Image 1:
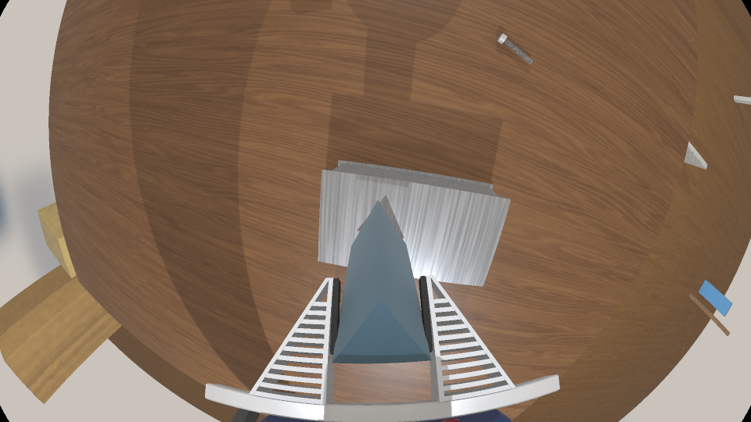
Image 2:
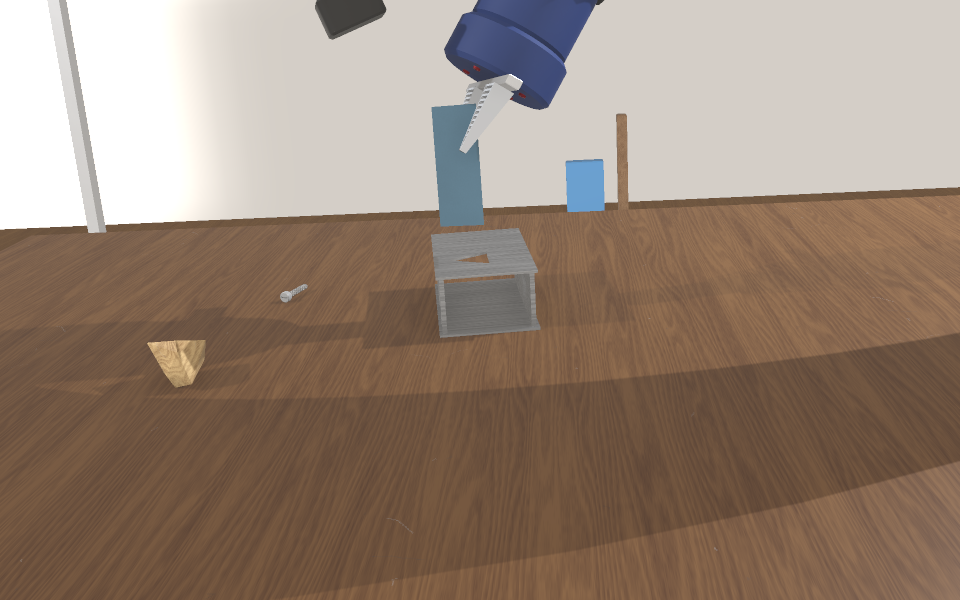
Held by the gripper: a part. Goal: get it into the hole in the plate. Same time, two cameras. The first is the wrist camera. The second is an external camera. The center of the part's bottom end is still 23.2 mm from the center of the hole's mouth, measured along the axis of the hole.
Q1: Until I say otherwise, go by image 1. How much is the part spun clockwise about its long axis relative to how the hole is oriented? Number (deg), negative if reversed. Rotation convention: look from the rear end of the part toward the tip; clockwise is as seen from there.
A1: -8
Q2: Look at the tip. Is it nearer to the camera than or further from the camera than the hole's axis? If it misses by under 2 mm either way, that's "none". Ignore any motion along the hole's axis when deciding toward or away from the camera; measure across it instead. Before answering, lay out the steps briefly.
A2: Image 1: tip at (378, 231), hole at (382, 221)
Image 2: tip at (466, 224), hole at (474, 258)
Let g be the gap along the axis, d the offset away from image 1's camera, and s the offset to the right in image 1
s ≈ -0.6 mm
In image 1 it looks 5.2 mm out along the axis: 0.39 g + 0.92 d = 5.2
In image 2 it looks 22.4 mm out along the axis: 0.97 g - 0.02 d + 0.26 s = 22.4
Solving: g = 23.2 mm, d = -4.2 mm
Answer: Nearer
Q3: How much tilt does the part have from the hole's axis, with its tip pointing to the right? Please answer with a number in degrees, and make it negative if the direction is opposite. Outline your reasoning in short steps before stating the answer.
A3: Tip at (378, 231)
50 mm back along its center line: (379, 290)
If it were straight, that would be at (361, 287)
The difference has a component of 18.0 px to the right
At about 2.83 px/mm, that's 18.0 / 2.83 = 6.4 mm
Its rear end leans asin(6.4 / 50) = 7° that way, so its tip points to the left
Answer: -7
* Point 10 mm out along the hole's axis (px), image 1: (380, 228)
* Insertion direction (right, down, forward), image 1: [0.13, -0.33, 0.93]
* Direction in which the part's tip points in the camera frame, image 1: [0.00, -0.35, 0.94]
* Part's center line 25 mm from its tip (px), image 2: (463, 185)
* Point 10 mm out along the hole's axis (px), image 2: (474, 243)
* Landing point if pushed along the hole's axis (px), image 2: (468, 258)
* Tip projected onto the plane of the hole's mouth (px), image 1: (382, 215)
